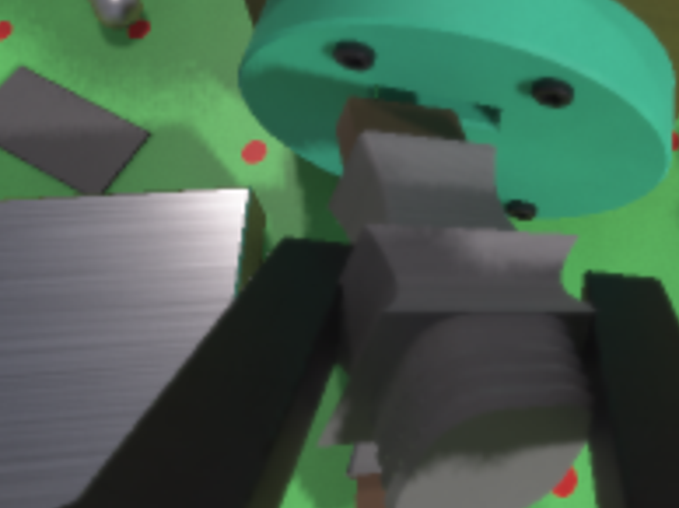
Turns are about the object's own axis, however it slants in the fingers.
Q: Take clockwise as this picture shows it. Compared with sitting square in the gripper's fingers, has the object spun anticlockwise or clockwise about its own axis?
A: clockwise
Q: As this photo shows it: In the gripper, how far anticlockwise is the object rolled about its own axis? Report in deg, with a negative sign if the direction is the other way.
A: -18.7
